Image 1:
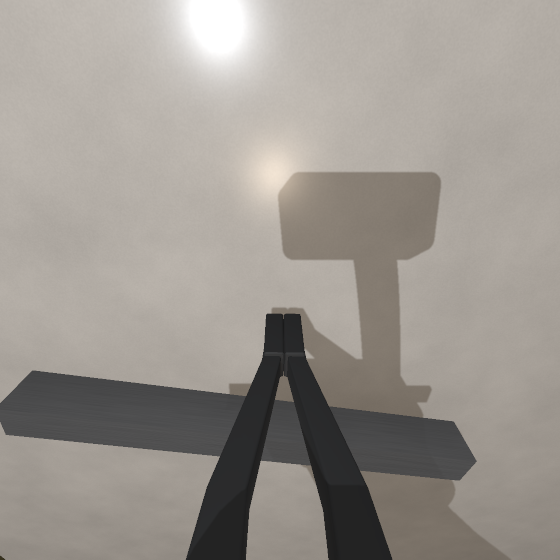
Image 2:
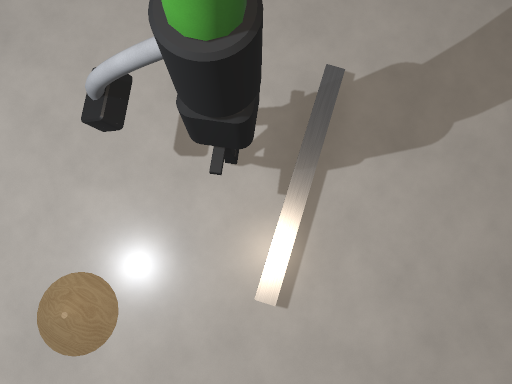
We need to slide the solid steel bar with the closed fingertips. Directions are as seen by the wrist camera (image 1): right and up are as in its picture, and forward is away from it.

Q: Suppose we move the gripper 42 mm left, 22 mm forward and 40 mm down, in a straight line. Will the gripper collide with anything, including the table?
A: No.
